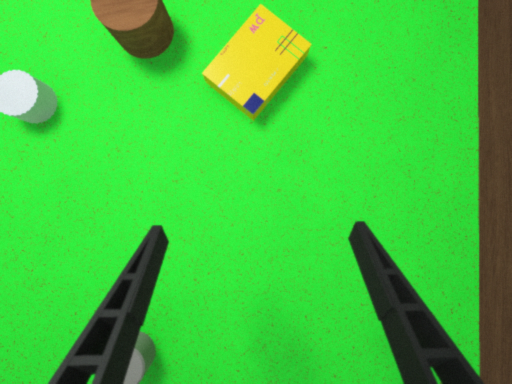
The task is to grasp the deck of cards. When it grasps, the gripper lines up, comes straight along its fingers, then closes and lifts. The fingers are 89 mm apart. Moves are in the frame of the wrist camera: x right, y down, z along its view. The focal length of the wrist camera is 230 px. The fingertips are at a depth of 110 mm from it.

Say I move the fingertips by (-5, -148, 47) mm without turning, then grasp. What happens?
The fingers miss it, and close on air.

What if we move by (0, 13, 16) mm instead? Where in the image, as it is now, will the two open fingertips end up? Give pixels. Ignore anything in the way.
(177, 251) and (338, 248)

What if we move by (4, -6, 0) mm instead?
(174, 221) and (360, 218)
